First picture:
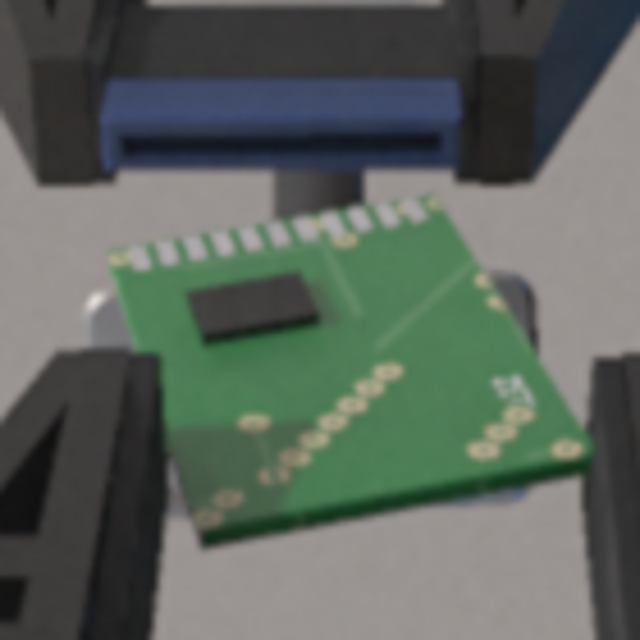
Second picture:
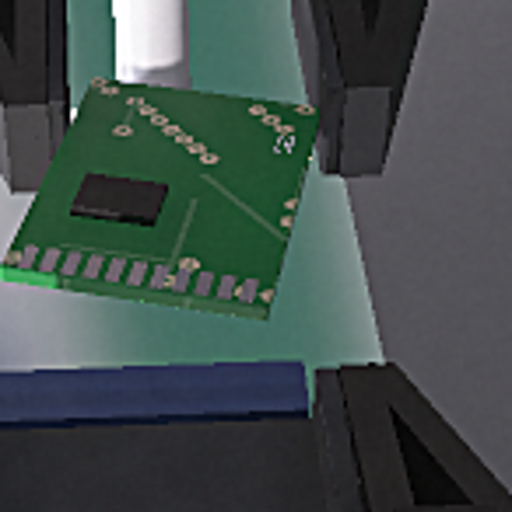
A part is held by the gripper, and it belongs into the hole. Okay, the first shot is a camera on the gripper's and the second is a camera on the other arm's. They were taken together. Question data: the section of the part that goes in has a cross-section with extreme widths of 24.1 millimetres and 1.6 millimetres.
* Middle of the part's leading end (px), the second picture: (132, 294)
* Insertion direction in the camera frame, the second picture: [0.00, 0.63, -0.77]
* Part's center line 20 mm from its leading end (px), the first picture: (336, 363)
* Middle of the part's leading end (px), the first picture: (273, 230)
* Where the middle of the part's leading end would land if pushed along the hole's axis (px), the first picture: (277, 165)
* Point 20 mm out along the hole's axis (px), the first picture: (274, 270)
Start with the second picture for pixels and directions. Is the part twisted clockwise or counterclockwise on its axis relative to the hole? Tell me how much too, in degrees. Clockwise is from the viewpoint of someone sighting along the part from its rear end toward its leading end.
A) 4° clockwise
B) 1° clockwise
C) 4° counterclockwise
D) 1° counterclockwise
C
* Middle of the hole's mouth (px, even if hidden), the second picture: (139, 384)
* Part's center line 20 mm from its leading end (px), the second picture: (175, 180)
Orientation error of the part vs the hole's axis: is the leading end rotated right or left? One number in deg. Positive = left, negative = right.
13
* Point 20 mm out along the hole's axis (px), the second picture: (134, 252)
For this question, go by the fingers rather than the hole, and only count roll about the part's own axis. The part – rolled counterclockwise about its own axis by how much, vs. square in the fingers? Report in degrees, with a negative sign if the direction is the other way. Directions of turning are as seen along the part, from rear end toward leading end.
4
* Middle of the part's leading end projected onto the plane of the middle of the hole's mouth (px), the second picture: (134, 369)
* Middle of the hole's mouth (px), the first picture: (281, 145)
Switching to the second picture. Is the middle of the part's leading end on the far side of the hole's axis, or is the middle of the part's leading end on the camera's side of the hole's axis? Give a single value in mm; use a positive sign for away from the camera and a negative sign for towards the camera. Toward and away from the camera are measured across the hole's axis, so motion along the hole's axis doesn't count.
-1.7
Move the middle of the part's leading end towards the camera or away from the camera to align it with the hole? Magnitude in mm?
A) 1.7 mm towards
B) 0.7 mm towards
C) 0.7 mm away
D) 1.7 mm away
D
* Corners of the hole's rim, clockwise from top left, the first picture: (119, 134), (442, 133), (442, 156), (120, 157)
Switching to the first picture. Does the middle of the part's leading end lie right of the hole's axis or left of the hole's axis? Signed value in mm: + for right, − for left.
-0.2
